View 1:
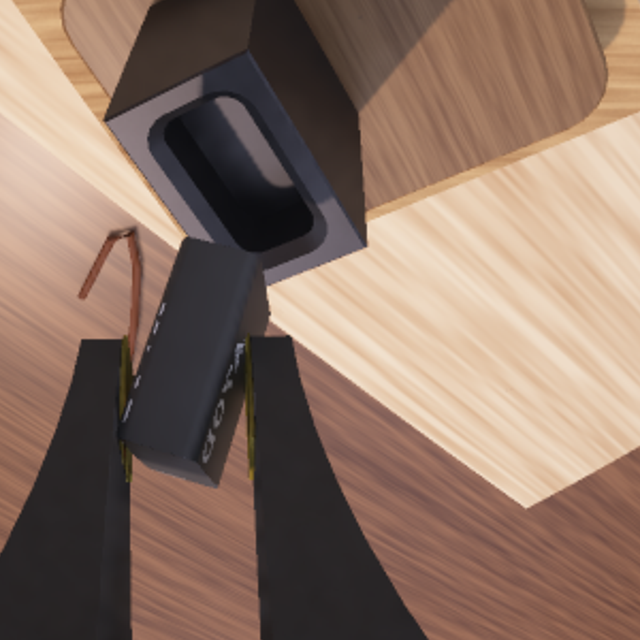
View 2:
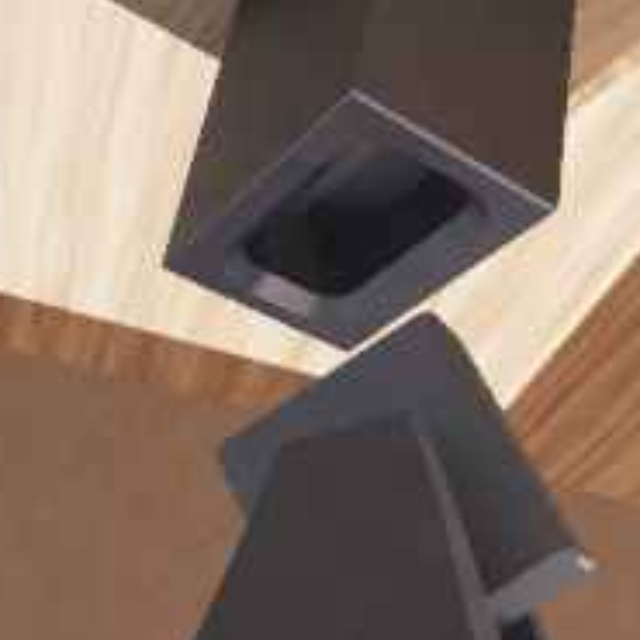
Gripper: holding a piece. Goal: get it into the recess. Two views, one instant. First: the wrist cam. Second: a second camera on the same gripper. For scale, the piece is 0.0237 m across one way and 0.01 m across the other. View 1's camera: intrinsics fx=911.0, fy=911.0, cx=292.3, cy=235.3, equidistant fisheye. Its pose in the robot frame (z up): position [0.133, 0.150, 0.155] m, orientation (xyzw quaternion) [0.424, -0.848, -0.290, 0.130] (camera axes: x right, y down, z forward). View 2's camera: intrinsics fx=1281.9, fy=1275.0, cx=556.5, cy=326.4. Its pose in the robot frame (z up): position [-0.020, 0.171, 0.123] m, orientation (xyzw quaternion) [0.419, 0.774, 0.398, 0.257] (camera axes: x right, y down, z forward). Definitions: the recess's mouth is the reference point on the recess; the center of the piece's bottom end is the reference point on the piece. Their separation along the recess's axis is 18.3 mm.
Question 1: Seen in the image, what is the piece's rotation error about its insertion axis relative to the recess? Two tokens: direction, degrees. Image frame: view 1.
clockwise 31
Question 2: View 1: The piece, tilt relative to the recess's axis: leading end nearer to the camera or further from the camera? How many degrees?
nearer, 31°
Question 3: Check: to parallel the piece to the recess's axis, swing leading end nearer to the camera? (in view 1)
no
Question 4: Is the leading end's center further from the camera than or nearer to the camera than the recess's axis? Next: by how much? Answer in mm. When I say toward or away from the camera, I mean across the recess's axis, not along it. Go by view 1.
further, 2.2 mm
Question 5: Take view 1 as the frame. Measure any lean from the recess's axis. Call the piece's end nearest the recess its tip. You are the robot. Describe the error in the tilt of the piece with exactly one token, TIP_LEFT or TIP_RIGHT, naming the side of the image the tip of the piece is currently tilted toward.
TIP_RIGHT
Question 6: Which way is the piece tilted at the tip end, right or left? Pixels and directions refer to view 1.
Right
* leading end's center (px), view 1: [229, 280]
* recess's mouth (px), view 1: [239, 187]
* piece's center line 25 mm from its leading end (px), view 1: [170, 463]
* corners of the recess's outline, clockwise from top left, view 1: [152, 134], [232, 96], [321, 236], [246, 266]
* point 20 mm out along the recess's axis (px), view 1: [228, 275]
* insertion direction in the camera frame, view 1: [0.03, -0.60, 0.80]
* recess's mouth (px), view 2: [349, 242]
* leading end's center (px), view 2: [340, 396]
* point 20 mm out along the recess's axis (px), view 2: [316, 415]
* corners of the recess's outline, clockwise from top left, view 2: [227, 270], [369, 149], [482, 212], [333, 320]
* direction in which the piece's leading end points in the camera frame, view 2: [-0.48, -0.76, 0.44]
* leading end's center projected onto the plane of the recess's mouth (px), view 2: [369, 239]
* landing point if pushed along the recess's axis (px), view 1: [239, 199]
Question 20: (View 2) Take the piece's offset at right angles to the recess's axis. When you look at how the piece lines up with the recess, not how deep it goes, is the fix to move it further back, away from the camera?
Yes
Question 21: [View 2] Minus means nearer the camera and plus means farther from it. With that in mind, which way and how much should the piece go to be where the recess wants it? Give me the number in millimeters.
+1.2 mm
